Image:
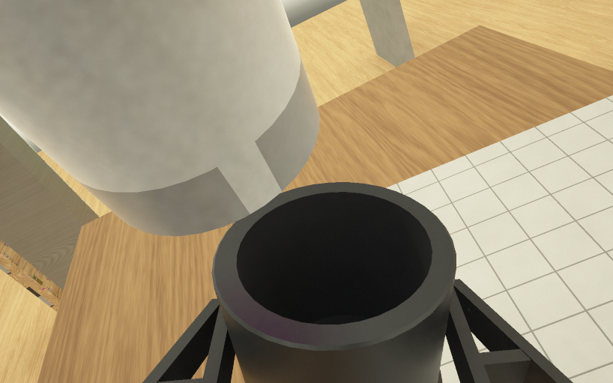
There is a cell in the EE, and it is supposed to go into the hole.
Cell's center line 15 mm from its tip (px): (134, 25)
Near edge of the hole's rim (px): (356, 321)
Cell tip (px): (212, 142)
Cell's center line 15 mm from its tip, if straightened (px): (176, 1)
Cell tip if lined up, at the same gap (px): (326, 133)

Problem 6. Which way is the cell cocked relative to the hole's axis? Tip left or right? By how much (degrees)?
Right, 13°

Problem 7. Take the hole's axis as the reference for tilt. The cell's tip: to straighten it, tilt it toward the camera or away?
Toward, by 15°.

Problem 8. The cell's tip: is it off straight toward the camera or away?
Away, by 15°.
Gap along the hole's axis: 18 mm
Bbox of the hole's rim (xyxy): [236, 192, 431, 324]
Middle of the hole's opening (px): (334, 247)
